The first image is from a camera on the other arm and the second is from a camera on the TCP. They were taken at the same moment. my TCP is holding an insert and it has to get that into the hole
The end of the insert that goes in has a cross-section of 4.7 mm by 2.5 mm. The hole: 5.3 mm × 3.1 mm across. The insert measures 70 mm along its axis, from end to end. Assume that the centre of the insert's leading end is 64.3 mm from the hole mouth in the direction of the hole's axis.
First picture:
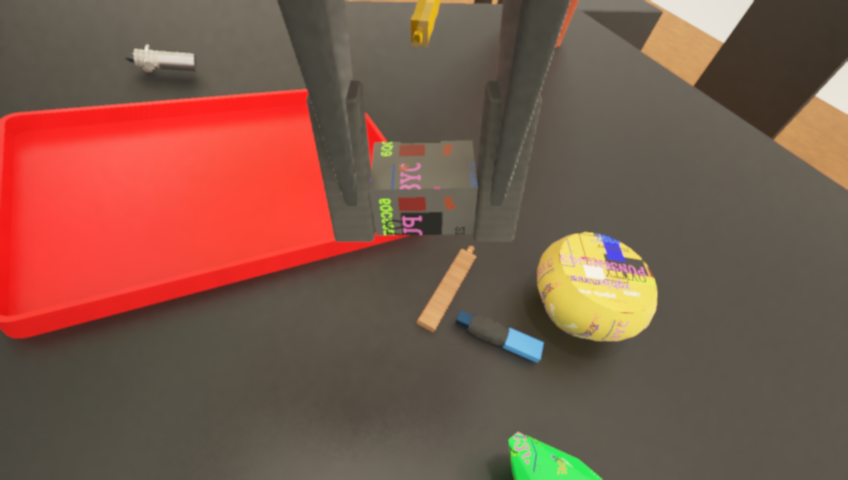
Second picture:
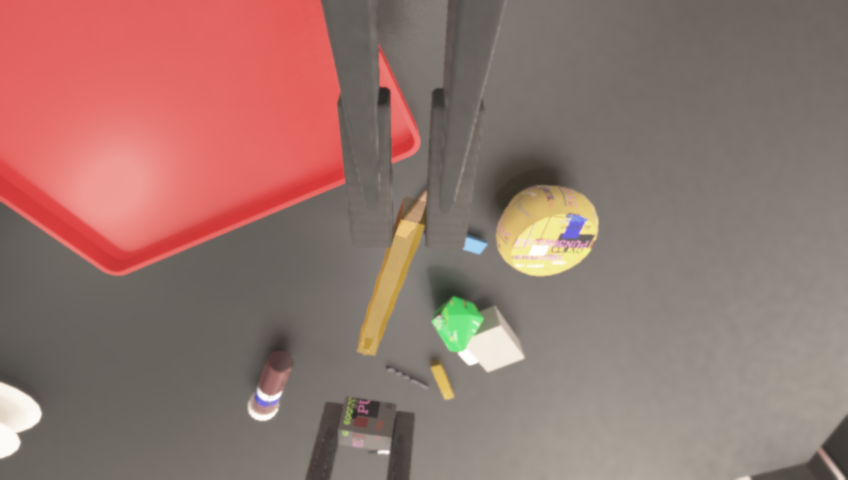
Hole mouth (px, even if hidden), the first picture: x=399, y=167
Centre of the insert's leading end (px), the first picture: x=417, y=40
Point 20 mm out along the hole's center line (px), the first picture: x=401, y=123
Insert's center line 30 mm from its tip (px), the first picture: x=428, y=5
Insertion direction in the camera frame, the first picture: [0.00, 0.76, -0.65]
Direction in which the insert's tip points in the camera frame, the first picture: [-0.15, 0.76, -0.63]
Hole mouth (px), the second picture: x=354, y=413
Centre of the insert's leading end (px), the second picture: x=365, y=349
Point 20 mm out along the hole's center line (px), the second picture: x=354, y=393
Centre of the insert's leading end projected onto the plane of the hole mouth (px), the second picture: x=361, y=423
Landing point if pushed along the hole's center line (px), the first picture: x=414, y=155
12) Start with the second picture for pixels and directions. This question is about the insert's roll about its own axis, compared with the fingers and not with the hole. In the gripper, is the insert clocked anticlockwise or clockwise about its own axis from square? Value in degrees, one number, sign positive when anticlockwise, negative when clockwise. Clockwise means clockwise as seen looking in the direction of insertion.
-4
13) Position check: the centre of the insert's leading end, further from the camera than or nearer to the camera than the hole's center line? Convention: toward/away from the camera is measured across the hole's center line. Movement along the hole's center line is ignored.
Nearer
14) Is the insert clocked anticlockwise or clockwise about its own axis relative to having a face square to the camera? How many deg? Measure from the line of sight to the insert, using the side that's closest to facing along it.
Anticlockwise, 8°
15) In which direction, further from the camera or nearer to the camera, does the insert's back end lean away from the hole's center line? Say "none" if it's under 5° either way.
none
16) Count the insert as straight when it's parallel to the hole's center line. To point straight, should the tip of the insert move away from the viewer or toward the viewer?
toward
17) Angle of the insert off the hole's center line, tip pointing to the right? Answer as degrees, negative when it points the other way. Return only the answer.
-8
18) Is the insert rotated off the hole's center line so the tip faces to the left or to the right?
Left
